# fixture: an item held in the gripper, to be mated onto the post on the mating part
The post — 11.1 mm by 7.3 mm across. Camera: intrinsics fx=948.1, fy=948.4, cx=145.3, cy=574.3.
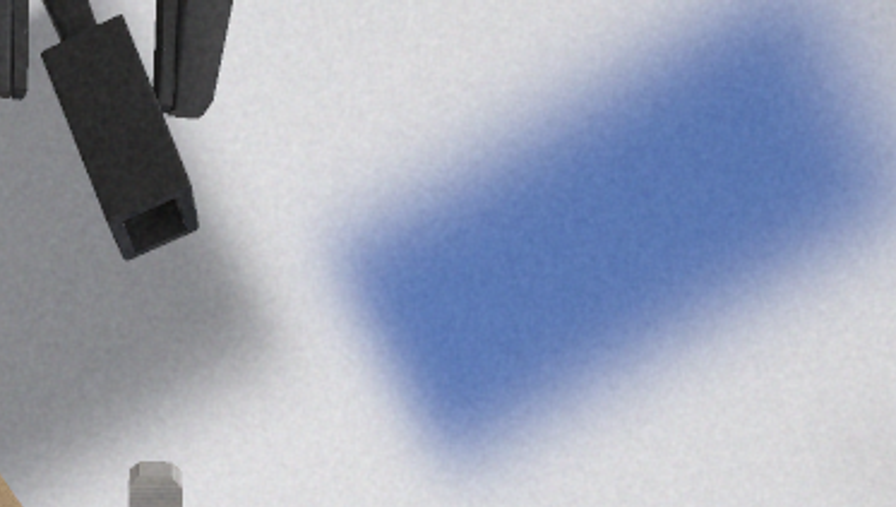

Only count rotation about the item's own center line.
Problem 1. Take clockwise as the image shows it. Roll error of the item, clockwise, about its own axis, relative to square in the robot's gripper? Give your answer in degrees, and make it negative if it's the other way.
-22.9
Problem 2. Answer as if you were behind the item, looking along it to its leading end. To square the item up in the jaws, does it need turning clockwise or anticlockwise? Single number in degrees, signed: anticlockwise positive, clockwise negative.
22.9
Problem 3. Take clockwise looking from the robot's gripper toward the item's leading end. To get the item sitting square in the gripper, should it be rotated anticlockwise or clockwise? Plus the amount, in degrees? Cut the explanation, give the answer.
Anticlockwise, 22.9°
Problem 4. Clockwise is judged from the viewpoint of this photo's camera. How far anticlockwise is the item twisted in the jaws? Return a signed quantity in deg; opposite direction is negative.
22.9
